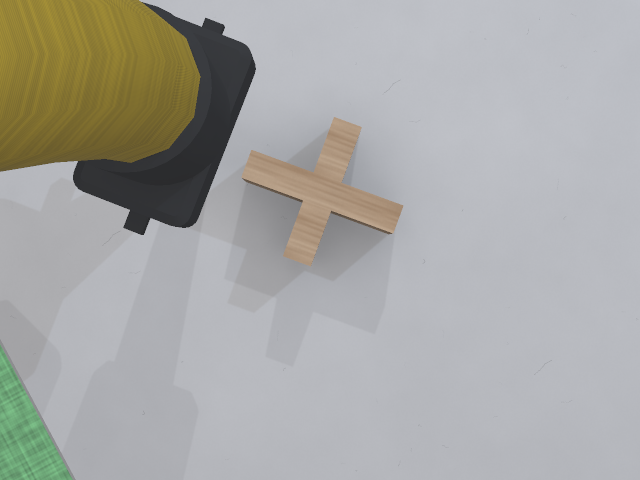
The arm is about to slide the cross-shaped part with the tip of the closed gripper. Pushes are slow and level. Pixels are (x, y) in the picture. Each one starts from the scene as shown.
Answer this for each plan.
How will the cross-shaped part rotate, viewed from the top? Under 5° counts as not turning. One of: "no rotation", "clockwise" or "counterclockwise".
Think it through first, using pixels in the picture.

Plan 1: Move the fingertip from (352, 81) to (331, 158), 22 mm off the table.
Center of mass: (322, 193)
The line of the push goes through the center of mass.
That leaves almost no lever to turn it.
Answer: no rotation

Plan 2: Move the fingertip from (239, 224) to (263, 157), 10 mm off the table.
Center of mass: (322, 193)
Looking along the push, its line passes 33 mm left of the center of mass.
Pushing on the left turns it clockwise.
Answer: clockwise

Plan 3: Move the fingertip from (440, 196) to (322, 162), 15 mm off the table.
Center of mass: (322, 193)
Looking along the push, its line passes 15 mm right of the center of mass.
Pushing on the right turns it counterclockwise.
Answer: counterclockwise

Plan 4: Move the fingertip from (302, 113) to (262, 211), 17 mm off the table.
Center of mass: (322, 193)
Looking along the push, its line passes 23 mm right of the center of mass.
Pushing on the right turns it counterclockwise.
Answer: counterclockwise

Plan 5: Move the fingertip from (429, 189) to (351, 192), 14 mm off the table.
Center of mass: (322, 193)
The line of the push goes through the center of mass.
The fingertip meets that side 67° from head-on, so it slides along it, and the force ends up left of the center of mass.
That turns it clockwise.
Answer: clockwise

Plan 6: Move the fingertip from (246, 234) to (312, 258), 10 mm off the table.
Center of mass: (322, 193)
Looking along the push, its line passes 32 mm right of the center of mass.
Pushing on the right turns it counterclockwise.
Answer: counterclockwise

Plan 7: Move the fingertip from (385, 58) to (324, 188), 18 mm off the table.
Center of mass: (322, 193)
The line of the push goes through the center of mass.
That leaves almost no lever to turn it.
Answer: no rotation

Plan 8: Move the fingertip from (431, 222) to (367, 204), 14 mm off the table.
Center of mass: (322, 193)
Looking along the push, its line passes 1 mm right of the center of mass.
That leaves almost no lever to turn it.
Answer: no rotation
